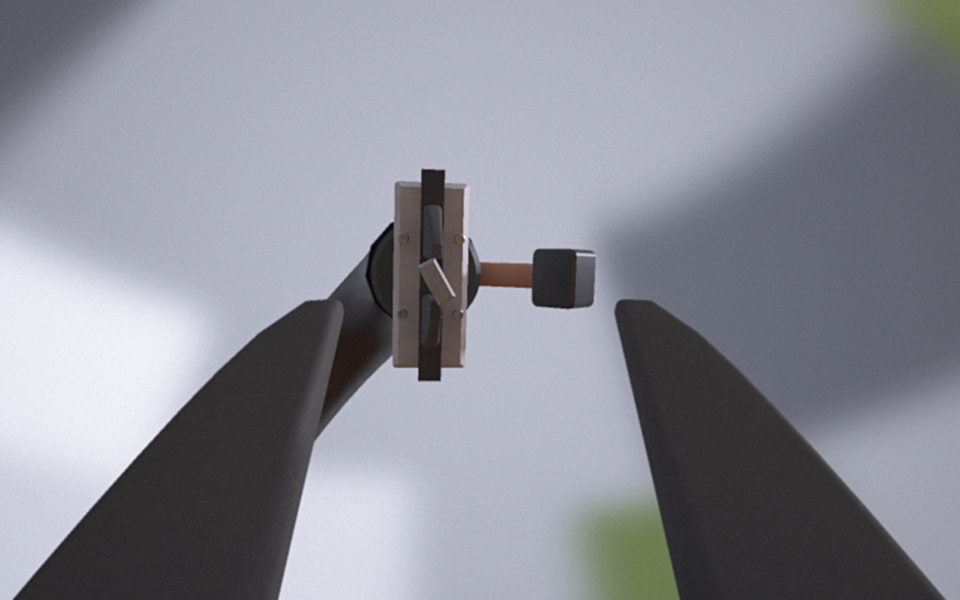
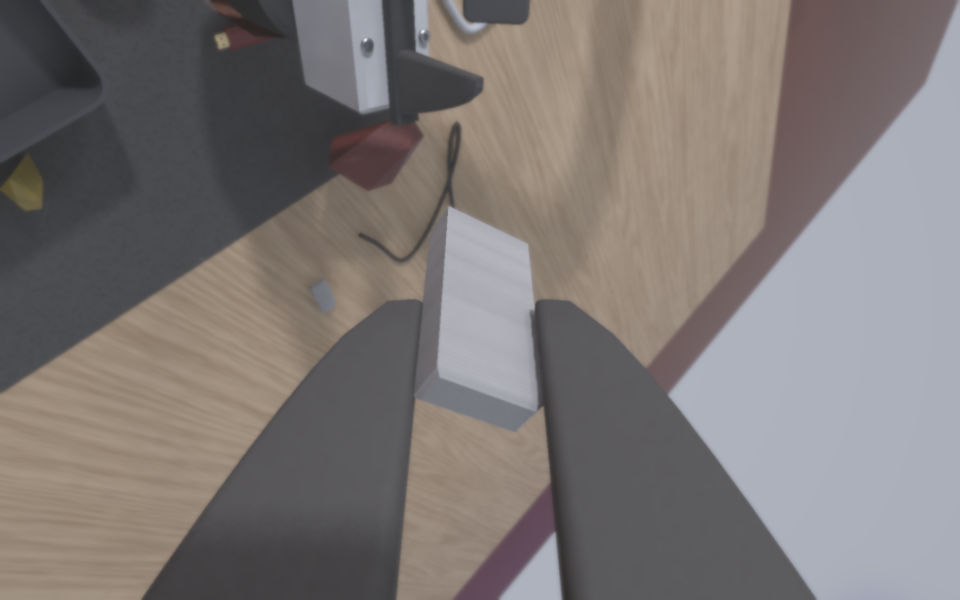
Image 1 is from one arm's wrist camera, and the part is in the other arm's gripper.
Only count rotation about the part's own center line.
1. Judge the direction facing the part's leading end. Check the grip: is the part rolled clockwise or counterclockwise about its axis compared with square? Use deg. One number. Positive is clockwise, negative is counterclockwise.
-30

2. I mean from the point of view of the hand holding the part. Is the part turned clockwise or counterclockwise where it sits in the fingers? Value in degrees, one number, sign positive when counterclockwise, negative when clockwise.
-30

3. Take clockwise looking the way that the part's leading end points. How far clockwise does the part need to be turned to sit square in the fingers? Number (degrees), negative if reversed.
-30
